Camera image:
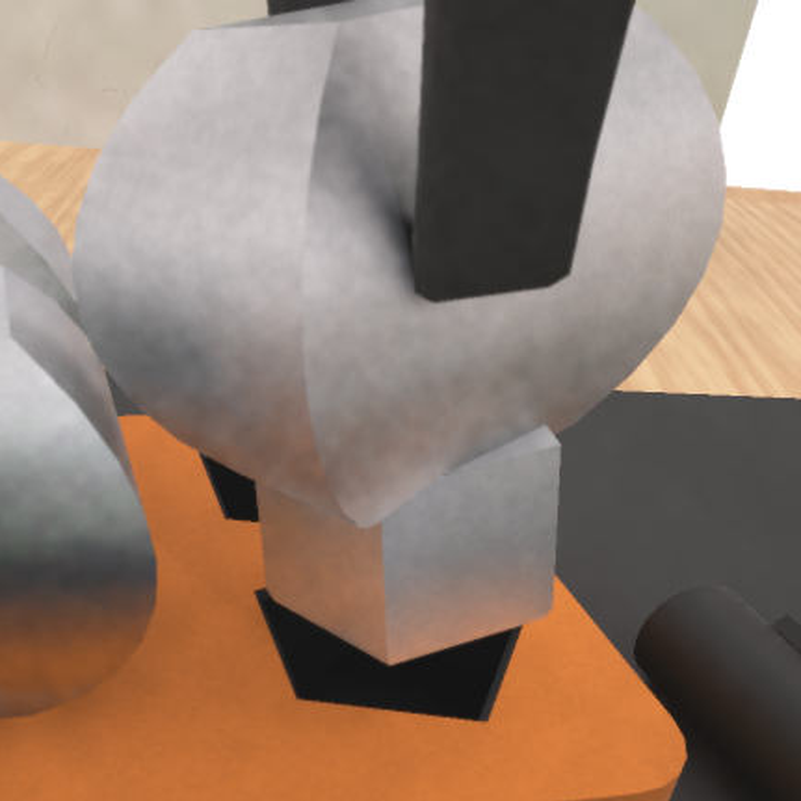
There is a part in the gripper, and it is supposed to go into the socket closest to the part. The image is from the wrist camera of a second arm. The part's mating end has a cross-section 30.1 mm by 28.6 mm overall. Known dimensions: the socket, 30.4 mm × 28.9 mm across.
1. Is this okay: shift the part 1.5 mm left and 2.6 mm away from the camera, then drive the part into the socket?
Not yet. Tilt the part's upper end 10.5 deg right, pivoting on its tip. Turn it 25.7 deg clockwise, as seen from its upper end. Then make that move, and guide it straight in.
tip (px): (410, 586)
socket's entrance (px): (388, 632)
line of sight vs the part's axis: 58.3 deg
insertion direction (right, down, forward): [-0.05, 0.83, 0.55]
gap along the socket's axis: 8.6 mm
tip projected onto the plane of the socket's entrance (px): (398, 647)
